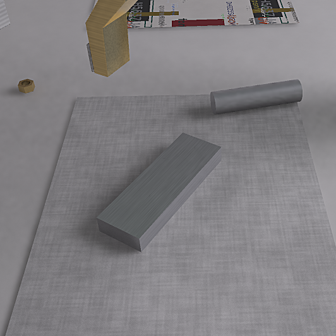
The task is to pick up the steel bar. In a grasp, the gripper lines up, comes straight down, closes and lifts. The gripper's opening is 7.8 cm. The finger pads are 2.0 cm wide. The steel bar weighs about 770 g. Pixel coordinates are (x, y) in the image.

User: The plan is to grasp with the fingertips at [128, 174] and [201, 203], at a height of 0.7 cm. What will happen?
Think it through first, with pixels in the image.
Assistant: Way in: clear.
The fingers overlap it by 1.0 cm from their tips.
Width at the pads: 4.4 cm
Once gripped, the pads press on it head-on.
Weight: about 770 g
Center of mass: [164, 186], 0.1 cm horizontally from the middle of where it's gripped
The pads can hold that.
Answer: It's held firmly, and lifts cleanly.
